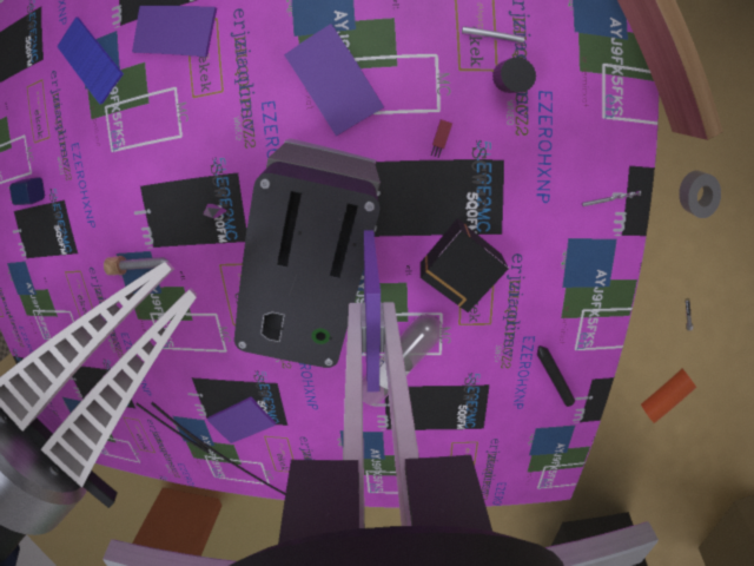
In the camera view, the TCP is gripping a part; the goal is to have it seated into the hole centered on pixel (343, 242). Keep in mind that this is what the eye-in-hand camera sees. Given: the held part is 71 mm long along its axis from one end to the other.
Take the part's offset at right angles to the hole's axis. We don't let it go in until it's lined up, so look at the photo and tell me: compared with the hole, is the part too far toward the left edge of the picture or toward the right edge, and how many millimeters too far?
Toward the right edge, 12 mm

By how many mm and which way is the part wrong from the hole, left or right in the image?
12 mm right

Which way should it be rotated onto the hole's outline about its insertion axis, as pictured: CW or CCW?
CW

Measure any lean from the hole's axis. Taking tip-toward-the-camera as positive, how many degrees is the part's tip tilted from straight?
-3.6 degrees

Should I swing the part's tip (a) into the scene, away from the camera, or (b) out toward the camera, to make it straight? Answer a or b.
b

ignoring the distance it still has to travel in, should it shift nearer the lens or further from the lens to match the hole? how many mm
nearer the lens, 11 mm

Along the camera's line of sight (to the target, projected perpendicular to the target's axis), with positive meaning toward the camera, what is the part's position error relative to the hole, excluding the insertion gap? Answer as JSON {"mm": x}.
{"mm": -11}
